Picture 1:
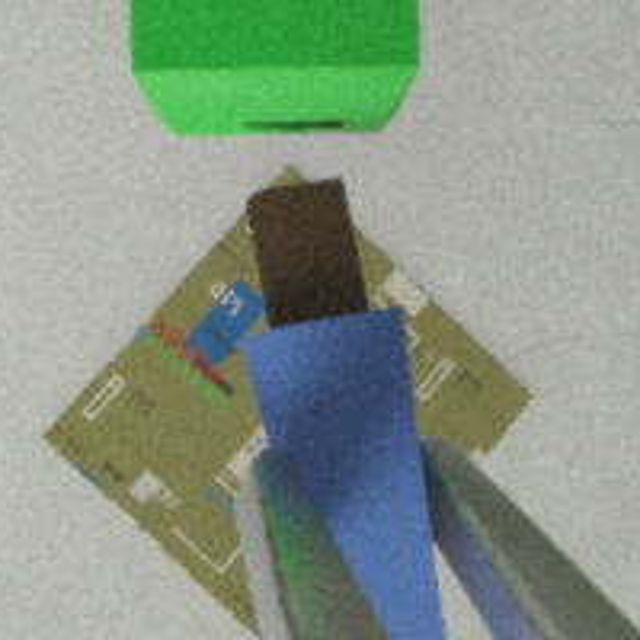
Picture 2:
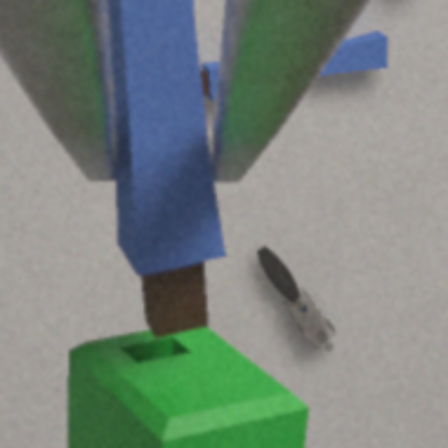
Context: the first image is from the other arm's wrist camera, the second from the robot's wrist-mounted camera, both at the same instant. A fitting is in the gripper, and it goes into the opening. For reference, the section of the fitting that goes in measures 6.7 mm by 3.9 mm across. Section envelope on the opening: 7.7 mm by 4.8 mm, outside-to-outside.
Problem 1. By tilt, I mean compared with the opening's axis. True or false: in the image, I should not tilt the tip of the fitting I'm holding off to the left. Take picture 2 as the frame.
False
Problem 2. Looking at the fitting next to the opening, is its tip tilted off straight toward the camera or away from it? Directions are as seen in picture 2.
Its tip is tilted off away from the camera.
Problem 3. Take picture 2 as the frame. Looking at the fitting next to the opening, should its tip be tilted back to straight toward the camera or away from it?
Its tip should be tilted back toward the camera.
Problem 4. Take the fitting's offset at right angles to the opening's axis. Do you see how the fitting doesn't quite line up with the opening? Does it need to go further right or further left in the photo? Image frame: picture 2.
It needs to go further left.
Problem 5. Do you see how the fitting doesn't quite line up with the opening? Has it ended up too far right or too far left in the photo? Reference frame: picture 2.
It's ended up too far right.
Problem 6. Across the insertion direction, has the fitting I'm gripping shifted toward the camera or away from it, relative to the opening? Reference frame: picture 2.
It has shifted toward the camera.
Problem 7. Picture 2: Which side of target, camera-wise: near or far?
Near.
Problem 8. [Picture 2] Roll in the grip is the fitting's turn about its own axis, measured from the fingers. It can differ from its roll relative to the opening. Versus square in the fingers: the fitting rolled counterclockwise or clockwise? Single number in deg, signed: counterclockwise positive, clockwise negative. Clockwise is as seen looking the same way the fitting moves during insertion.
17.3
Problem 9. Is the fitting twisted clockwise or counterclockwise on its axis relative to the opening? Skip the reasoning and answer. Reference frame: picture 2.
Clockwise
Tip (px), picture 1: (293, 187)
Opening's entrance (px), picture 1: (293, 125)
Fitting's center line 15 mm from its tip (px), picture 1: (332, 390)
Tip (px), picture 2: (177, 325)
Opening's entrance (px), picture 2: (155, 349)
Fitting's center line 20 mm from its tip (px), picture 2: (163, 169)
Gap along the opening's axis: 5.2 mm
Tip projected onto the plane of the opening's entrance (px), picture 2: (174, 364)
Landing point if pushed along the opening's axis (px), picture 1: (291, 117)
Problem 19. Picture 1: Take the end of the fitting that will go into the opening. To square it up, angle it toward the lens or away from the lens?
Toward the lens
